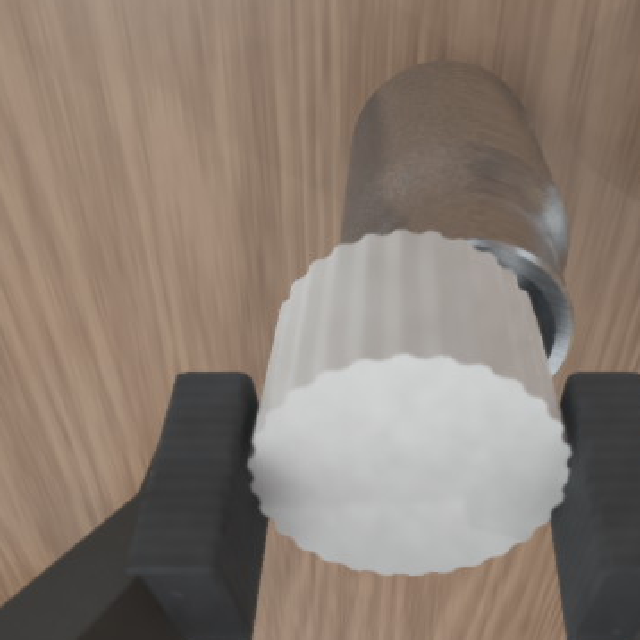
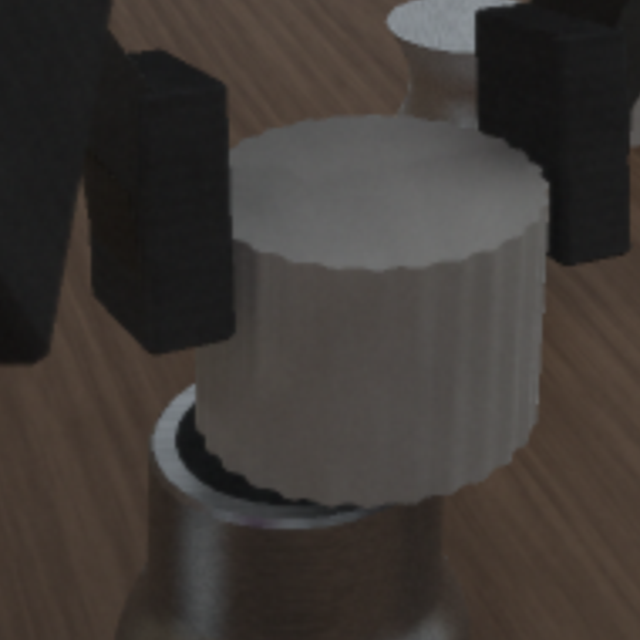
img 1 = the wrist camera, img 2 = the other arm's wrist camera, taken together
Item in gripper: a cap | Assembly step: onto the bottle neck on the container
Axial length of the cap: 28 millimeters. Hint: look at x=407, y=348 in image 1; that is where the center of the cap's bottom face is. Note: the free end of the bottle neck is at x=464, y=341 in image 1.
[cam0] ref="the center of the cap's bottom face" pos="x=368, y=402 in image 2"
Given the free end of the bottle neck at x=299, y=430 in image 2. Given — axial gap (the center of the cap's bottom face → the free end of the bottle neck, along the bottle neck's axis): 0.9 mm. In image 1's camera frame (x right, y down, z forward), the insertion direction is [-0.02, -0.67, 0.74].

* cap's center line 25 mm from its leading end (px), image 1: x=409, y=463
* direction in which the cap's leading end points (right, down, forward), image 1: [-0.02, -0.67, 0.74]
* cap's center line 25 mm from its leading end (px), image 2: x=374, y=210
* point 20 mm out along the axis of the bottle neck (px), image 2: x=302, y=274
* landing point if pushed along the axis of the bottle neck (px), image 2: x=368, y=409
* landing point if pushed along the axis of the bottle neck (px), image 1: x=407, y=345
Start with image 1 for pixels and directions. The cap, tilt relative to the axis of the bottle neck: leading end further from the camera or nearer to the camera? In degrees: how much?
0 deg
